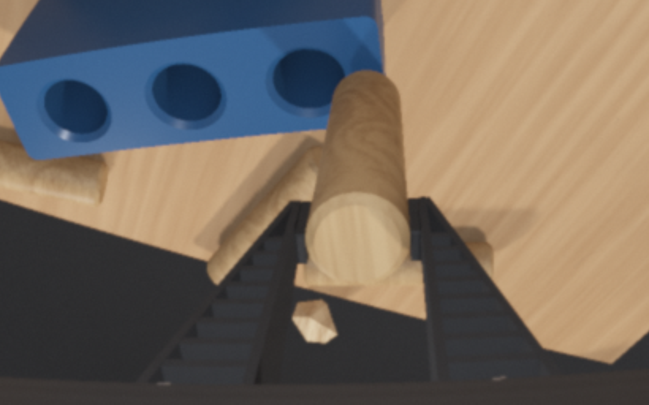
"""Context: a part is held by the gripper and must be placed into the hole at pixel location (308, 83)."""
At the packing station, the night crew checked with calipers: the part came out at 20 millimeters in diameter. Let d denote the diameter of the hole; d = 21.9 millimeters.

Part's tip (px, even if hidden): [366, 101]
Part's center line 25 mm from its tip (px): [364, 130]
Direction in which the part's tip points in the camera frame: [-0.02, -0.44, 0.90]
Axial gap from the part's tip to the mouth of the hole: 4 mm
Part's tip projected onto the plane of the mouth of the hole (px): [366, 93]
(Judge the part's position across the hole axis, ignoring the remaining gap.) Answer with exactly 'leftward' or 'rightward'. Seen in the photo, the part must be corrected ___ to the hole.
leftward
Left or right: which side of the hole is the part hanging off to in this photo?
right
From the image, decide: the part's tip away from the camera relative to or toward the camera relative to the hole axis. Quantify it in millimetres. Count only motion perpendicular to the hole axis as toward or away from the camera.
Away, 3 mm
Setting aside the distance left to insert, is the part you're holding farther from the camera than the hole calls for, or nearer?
Farther
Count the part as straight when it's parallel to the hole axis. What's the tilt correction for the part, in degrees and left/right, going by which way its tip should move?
3° left
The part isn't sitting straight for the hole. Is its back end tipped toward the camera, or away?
Toward
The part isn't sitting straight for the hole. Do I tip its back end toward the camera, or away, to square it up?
Away
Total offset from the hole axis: 18 mm
